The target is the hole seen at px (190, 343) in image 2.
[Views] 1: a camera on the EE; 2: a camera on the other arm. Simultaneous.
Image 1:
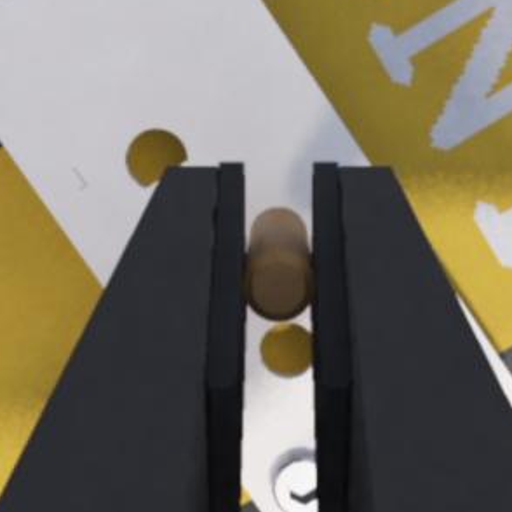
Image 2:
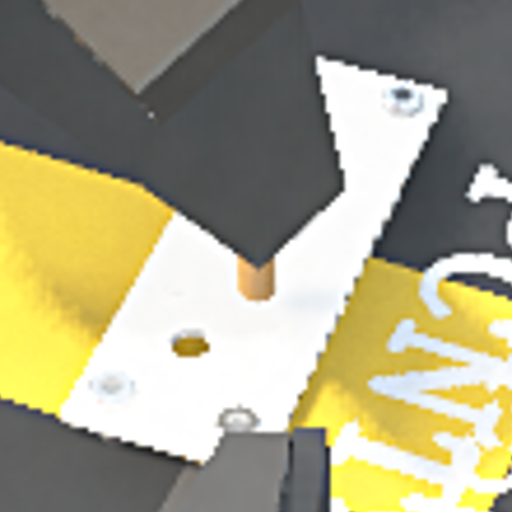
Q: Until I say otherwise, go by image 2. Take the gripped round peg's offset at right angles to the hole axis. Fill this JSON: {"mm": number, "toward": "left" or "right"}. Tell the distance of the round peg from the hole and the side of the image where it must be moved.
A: {"mm": 10.2, "toward": "left"}

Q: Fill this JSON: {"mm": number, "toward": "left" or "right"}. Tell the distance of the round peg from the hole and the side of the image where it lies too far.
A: {"mm": 10.2, "toward": "right"}

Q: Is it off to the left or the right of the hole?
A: right

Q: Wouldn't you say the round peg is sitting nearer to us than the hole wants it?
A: No

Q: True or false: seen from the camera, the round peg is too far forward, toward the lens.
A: False

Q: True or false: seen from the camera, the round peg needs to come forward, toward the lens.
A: True
